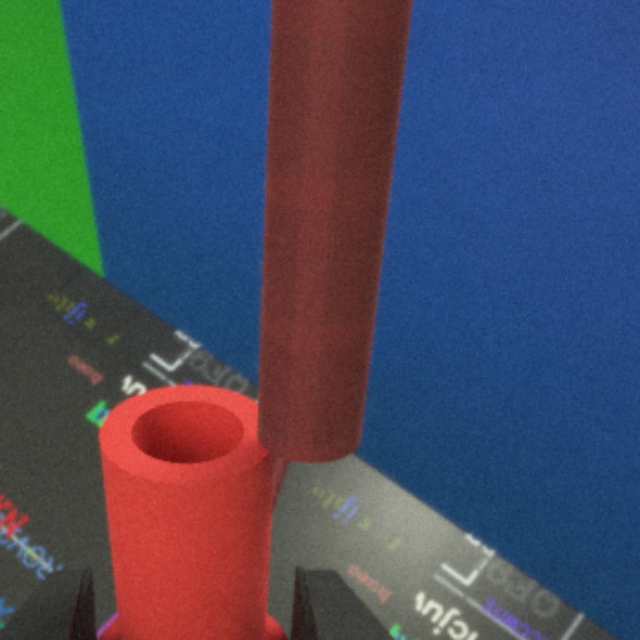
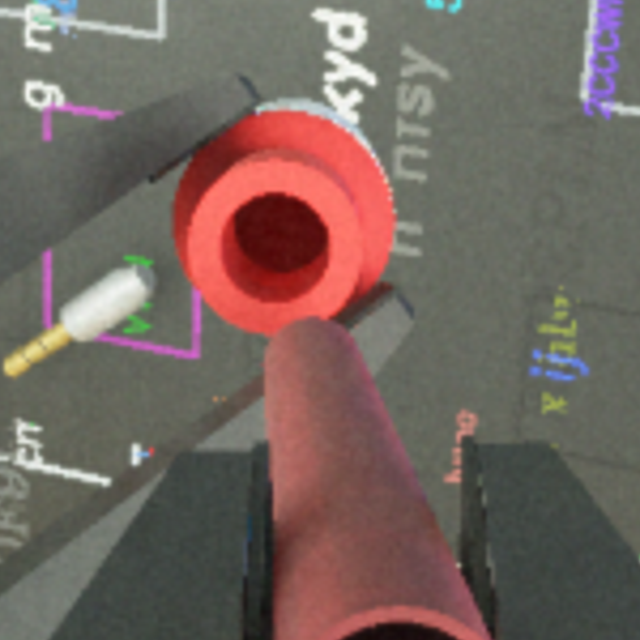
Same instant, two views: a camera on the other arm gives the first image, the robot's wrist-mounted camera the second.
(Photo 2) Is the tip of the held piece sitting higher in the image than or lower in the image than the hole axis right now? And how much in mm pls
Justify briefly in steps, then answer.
Tip at (312, 364), hole at (275, 248)
Gap along the axis ≈ 1.8 mm
Pushed straight in, it lands at (312, 362)
Its miss has a component of 113.9 px toward the bottom of the picture
Scale that way ≈ 10.18 px/mm
Offset = 113.9 / 10.18 = 11.2 mm
Answer: 11.2 mm lower

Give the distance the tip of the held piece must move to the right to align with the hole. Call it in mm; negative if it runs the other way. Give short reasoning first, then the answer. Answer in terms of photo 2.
Tip at (312, 364), hole at (275, 248)
Gap along the axis ≈ 1.8 mm
Pushed straight in, it lands at (312, 362)
Its miss has a component of 36.3 px to the right
Scale that way ≈ 10.26 px/mm
Offset = 36.3 / 10.26 = 3.5 mm
Answer: -3.5

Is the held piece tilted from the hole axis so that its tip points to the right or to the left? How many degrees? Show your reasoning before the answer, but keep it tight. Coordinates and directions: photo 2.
Tip at (312, 364)
50 mm back along its center line: (332, 450)
If it were straight, that would be at (307, 467)
The difference has a component of 25.9 px to the right
At about 13.9 px/mm, that's 25.9 / 13.9 = 1.9 mm
Its back end leans asin(1.9 / 50) = 2° that way, so its tip points to the left
Answer: 2° left

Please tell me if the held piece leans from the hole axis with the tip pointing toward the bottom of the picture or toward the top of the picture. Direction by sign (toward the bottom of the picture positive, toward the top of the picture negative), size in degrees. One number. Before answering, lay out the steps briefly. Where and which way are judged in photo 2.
Tip at (312, 364)
50 mm back along its center line: (332, 450)
If it were straight, that would be at (307, 467)
The difference has a component of 16.0 px toward the top of the picture
At about 13.67 px/mm, that's 16.0 / 13.67 = 1.2 mm
Its back end leans asin(1.2 / 50) = 1° that way, so its tip points toward the bottom of the picture
Answer: +1
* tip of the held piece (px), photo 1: (308, 434)
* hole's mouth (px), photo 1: (187, 430)
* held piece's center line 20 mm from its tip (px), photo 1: (325, 217)
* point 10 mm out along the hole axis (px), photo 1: (185, 337)
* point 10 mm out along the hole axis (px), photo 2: (272, 257)
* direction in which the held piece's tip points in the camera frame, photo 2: [-0.07, -0.09, 0.99]
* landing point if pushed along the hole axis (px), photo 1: (307, 450)
